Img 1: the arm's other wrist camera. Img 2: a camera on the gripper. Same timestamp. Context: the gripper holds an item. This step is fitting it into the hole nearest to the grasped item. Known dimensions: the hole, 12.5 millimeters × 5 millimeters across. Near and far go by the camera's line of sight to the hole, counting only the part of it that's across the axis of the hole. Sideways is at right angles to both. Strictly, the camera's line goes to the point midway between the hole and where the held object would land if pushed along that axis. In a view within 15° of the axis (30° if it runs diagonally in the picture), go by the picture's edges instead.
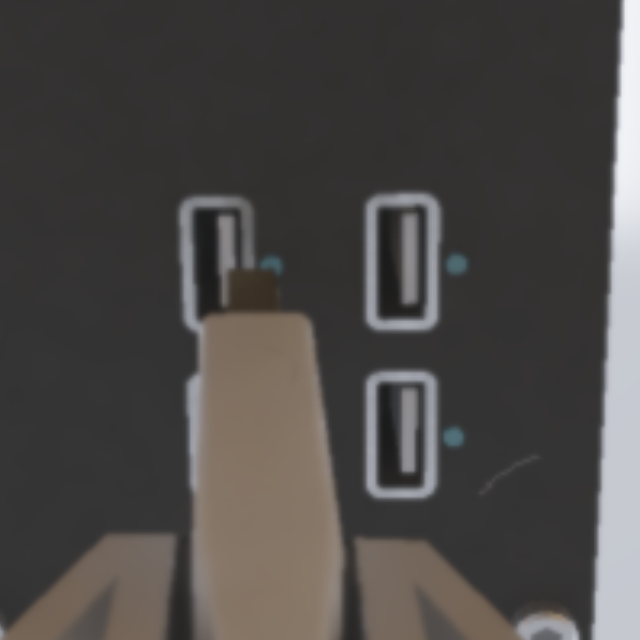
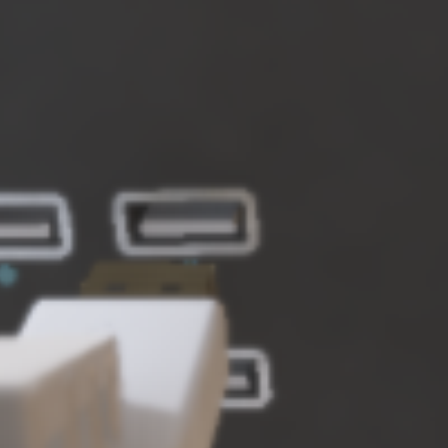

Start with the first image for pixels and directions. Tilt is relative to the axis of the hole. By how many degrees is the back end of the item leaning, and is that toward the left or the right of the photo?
2.3°, toward the right.
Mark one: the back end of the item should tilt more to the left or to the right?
left
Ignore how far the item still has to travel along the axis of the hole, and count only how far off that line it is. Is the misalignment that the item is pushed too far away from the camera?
Yes
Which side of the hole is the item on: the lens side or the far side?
the far side
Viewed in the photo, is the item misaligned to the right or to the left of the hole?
Right
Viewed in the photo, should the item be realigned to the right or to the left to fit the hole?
Left
